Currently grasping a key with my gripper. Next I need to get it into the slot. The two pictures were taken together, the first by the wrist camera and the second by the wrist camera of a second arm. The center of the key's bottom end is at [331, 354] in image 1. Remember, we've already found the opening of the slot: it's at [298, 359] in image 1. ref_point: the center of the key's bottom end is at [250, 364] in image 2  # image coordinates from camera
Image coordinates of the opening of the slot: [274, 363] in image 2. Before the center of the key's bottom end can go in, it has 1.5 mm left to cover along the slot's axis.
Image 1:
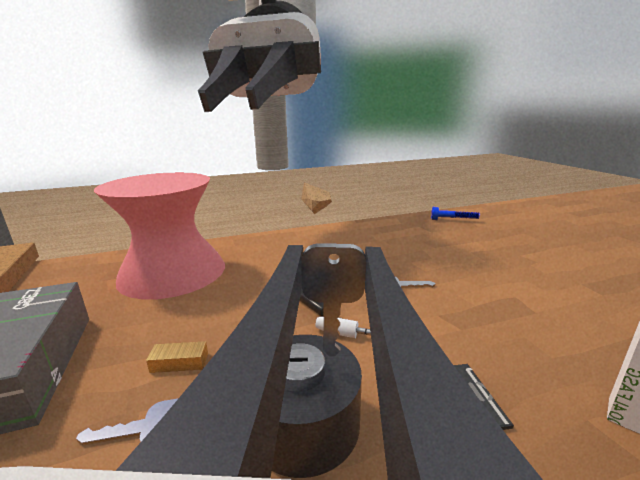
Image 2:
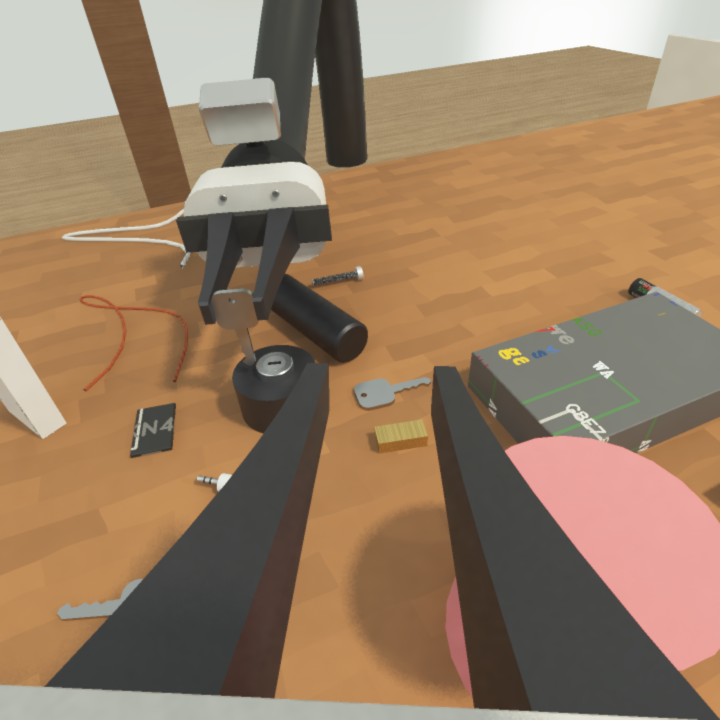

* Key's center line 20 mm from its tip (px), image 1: [332, 314]
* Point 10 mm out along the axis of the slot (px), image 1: [297, 339]
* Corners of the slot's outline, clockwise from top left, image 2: [267, 362], [280, 361], [280, 363], [267, 365]
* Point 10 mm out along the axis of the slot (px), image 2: [271, 349]
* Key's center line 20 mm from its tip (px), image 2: [242, 336]
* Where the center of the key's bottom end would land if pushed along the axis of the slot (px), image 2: [250, 366]
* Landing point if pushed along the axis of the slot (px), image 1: [331, 357]

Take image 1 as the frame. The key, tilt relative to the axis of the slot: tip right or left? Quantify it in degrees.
1° left

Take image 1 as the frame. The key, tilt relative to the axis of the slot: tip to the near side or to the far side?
Far side

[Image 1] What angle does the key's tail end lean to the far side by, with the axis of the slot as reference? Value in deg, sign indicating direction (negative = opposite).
-2
